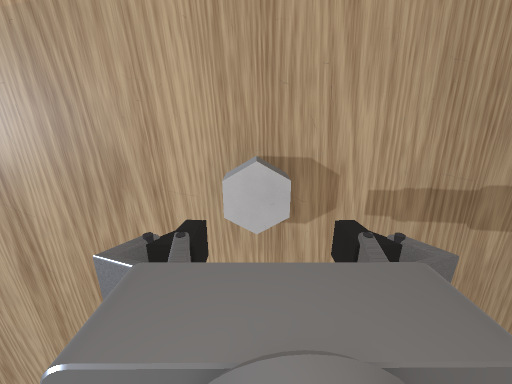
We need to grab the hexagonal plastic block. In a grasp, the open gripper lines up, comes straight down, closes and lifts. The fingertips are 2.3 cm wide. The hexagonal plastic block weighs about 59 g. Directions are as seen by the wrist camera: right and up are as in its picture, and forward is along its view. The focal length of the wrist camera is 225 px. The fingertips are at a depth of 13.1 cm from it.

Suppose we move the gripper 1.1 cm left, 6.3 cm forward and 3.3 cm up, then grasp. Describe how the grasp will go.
It's held firmly, and lifts cleanly.
